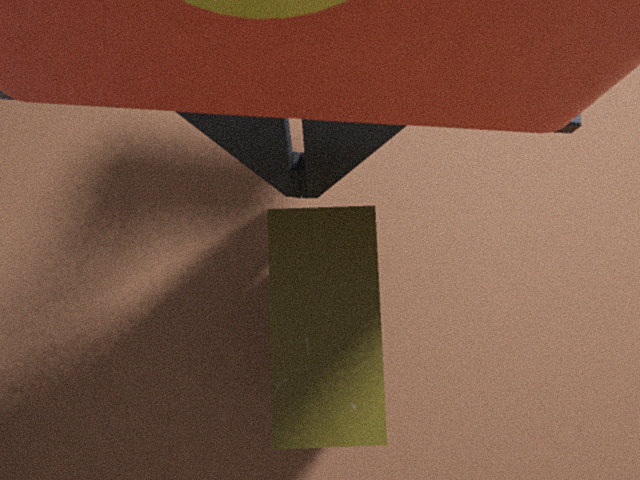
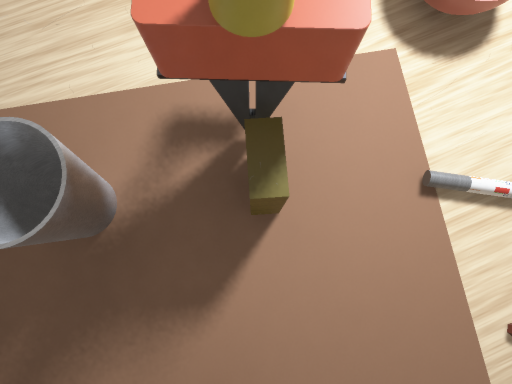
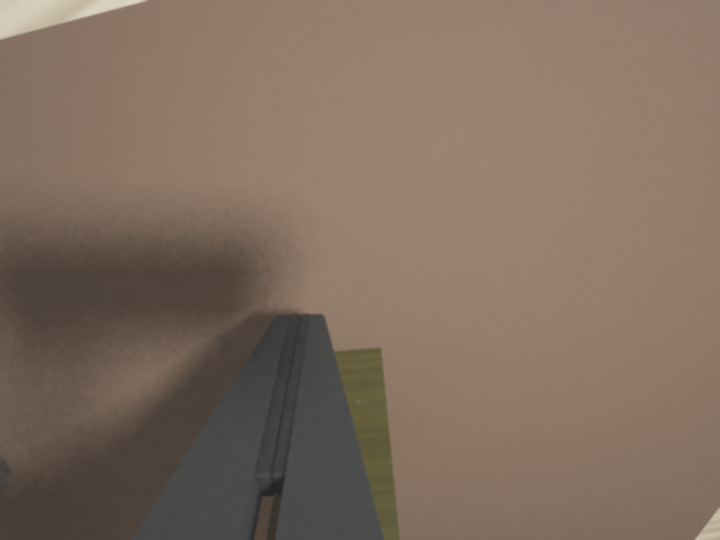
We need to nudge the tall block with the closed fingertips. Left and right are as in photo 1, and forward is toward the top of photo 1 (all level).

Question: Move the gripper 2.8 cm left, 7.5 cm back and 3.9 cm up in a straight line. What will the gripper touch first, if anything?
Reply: The tall block
